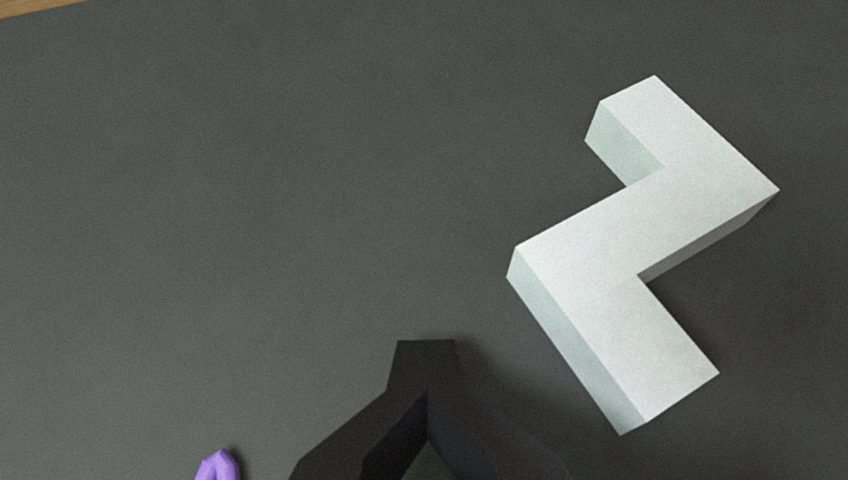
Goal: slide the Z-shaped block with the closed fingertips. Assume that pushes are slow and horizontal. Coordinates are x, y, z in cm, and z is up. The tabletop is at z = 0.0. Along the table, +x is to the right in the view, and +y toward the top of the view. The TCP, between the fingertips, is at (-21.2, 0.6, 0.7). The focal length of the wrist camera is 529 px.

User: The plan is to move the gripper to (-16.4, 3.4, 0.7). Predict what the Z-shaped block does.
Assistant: It slides along with almost no turn.
